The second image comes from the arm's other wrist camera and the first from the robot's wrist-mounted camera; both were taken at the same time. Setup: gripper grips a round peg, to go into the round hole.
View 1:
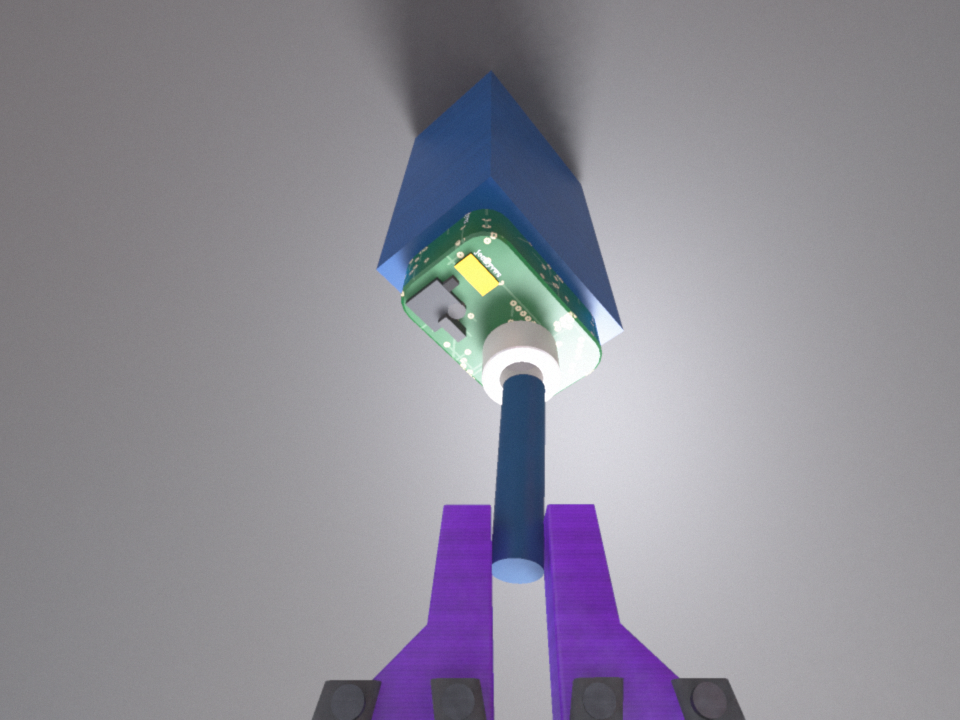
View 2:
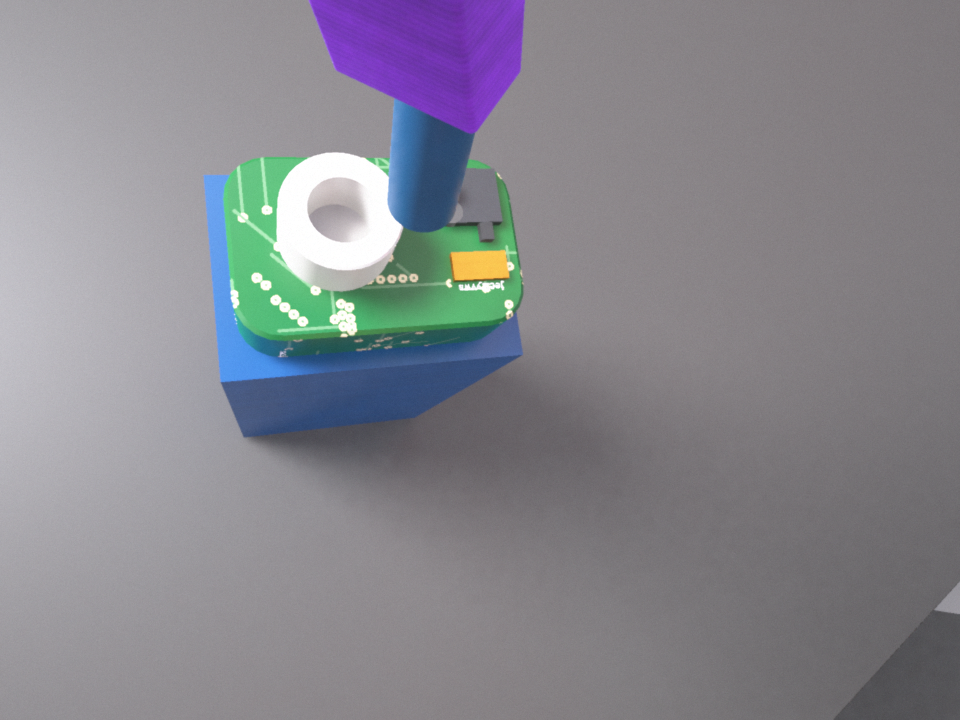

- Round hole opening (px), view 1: [521, 379]
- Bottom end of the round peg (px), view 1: [524, 388]
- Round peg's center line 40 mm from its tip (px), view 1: [516, 566]
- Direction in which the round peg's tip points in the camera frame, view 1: [0.08, -0.72, 0.69]
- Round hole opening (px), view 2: [342, 209]
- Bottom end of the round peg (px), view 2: [421, 202]
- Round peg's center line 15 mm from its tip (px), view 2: [434, 125]
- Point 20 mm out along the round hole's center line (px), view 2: [359, 143]
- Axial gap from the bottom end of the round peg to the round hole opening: 16.3 mm
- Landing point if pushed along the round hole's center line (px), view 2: [399, 246]
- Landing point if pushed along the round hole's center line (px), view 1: [521, 344]

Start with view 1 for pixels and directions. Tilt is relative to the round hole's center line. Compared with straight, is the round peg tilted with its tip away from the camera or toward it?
It's tilted with its tip toward the camera.

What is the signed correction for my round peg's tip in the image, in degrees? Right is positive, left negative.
-4.3°

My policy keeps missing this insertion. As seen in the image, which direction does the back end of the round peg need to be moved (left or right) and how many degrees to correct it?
Right, 4.3 degrees

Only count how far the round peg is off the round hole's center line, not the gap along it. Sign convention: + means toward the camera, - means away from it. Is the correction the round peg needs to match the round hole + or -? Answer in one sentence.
The correction is -.

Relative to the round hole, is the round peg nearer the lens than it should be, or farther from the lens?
Nearer
